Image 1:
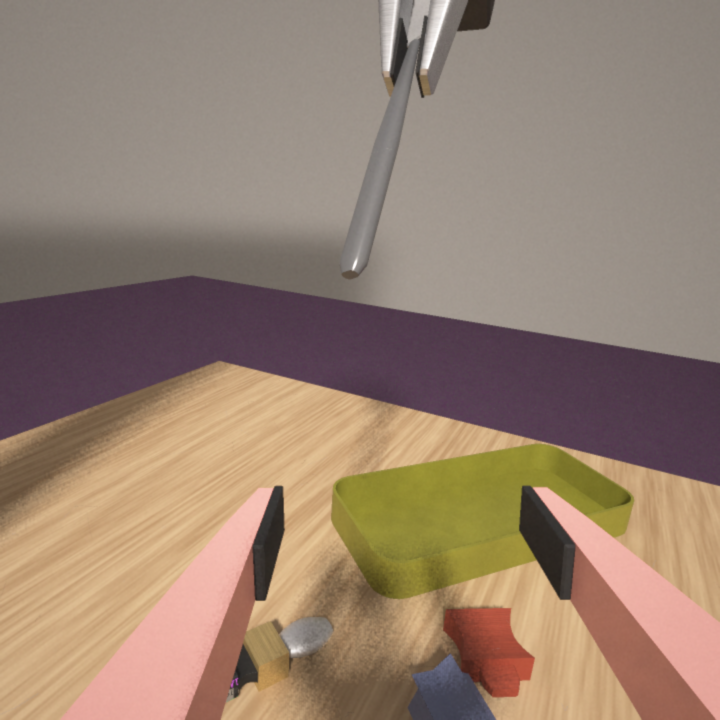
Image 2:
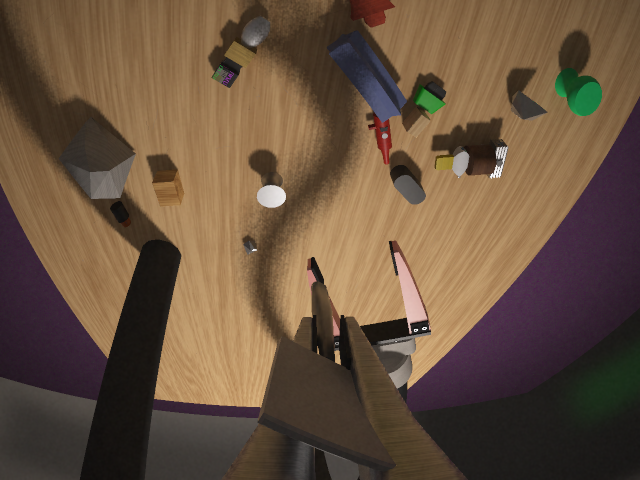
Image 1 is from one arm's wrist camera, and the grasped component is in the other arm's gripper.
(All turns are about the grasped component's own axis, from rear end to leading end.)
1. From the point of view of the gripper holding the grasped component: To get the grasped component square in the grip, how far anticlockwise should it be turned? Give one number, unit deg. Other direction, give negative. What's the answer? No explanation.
+29
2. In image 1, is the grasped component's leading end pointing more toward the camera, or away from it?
Toward
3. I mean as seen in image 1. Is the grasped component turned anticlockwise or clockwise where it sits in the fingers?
Anticlockwise
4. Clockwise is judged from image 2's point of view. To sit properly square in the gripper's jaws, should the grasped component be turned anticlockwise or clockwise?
Anticlockwise
